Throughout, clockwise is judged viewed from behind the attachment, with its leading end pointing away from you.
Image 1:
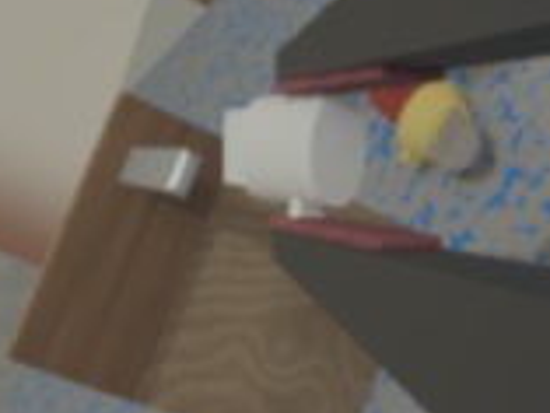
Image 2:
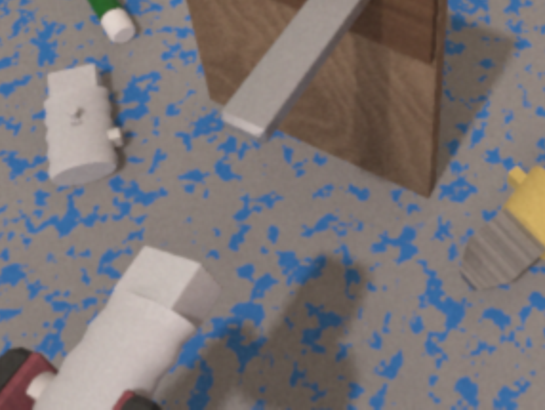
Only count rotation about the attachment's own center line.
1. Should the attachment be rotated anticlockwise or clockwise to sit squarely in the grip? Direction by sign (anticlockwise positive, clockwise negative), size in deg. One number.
0
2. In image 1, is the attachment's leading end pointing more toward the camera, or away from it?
Away
